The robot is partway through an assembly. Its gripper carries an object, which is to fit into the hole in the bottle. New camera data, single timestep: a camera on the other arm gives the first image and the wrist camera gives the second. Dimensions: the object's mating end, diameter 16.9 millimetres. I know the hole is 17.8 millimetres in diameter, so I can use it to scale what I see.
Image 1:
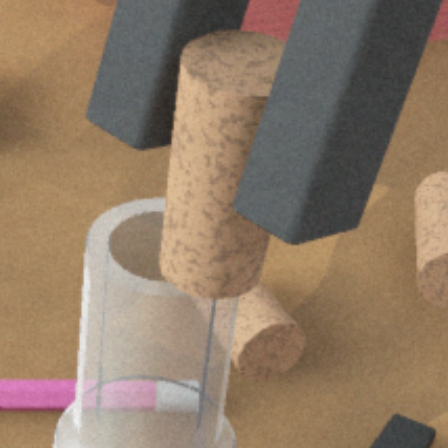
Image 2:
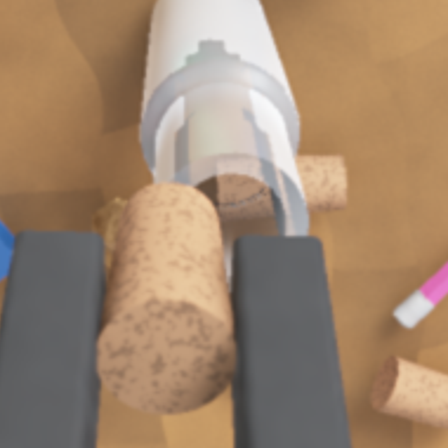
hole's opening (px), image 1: (165, 245)
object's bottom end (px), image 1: (210, 268)
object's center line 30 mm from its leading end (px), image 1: (239, 97)
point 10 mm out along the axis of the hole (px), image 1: (170, 193)
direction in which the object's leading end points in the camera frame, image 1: [-0.04, 0.73, 0.68]
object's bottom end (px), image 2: (169, 227)
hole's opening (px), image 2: (230, 225)
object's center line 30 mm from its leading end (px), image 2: (166, 334)
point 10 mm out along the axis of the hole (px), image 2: (233, 253)
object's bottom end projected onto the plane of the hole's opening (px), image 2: (169, 222)
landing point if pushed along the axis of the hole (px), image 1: (209, 276)

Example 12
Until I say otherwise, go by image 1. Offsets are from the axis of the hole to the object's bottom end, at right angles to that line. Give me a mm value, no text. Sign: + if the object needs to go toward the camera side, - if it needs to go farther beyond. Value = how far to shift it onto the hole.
-6.5

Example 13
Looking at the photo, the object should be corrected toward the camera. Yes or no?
No

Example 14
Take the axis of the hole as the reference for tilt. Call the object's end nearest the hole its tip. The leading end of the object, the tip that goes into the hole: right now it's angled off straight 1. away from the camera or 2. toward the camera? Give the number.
2

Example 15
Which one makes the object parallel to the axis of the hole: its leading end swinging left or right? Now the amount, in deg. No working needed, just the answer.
right, 2°

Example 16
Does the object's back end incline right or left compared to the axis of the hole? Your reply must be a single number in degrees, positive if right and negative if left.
+2
